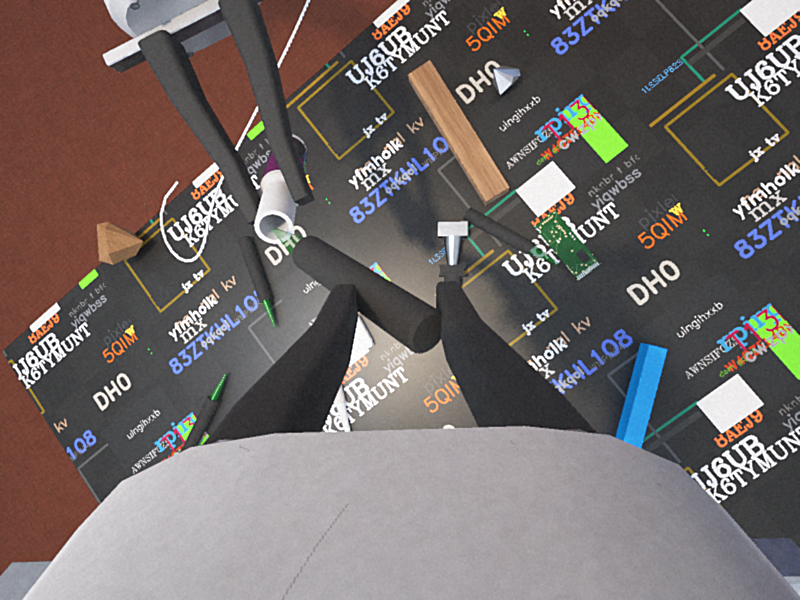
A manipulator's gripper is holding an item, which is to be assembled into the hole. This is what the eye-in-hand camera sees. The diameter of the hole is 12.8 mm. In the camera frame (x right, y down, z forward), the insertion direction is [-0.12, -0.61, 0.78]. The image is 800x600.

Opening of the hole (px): (274, 227)
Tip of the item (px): (274, 230)
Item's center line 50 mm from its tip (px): (334, 270)
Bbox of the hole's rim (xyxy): [258, 214, 288, 239]
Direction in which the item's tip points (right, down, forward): [-0.62, -0.39, 0.68]
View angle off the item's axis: 30°
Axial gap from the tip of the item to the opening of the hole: 5.0 mm
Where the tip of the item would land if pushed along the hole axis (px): (275, 224)
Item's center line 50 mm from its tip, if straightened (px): (260, 301)

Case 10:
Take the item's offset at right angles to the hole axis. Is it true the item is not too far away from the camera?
Yes

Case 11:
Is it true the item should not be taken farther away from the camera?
No

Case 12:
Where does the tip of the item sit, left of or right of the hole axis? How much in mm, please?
Right, 0.4 mm

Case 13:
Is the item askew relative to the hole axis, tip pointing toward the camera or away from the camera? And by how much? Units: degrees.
Away, 18°

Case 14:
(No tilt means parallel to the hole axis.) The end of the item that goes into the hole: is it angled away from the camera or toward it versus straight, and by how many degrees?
Away from the camera, 18°
